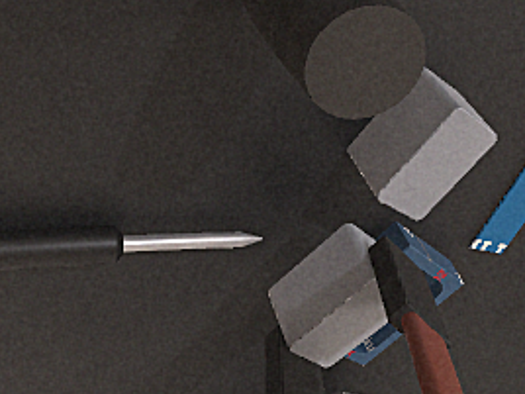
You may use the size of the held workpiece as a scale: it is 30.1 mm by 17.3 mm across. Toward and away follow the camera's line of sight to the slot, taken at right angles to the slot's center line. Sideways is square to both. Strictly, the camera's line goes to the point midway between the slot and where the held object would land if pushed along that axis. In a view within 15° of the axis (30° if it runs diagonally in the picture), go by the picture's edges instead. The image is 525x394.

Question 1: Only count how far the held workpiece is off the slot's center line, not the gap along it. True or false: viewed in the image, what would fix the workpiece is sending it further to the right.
True
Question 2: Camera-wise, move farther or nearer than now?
Farther
